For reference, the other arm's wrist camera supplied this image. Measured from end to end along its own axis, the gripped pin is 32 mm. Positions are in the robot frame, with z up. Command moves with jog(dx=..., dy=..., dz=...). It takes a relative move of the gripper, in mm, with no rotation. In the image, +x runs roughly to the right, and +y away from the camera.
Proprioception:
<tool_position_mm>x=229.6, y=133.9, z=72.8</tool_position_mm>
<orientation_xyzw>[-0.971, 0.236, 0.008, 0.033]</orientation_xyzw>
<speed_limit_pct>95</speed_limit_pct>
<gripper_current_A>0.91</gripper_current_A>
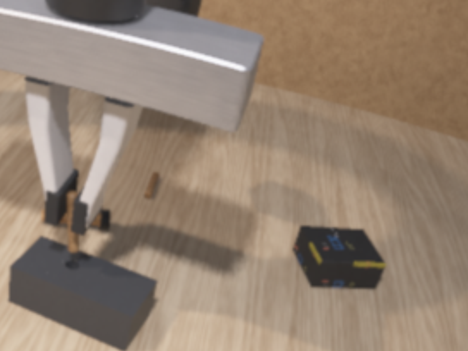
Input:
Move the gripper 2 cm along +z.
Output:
jog(dx=0.0, dy=0.0, dz=20.0)
